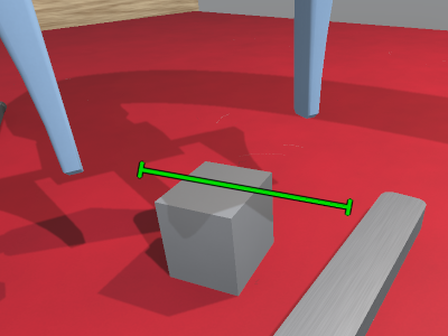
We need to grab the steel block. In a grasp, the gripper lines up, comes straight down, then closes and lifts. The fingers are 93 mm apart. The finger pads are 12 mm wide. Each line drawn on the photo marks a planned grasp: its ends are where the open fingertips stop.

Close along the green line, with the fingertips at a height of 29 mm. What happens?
It's held firmly, and lifts cleanly.
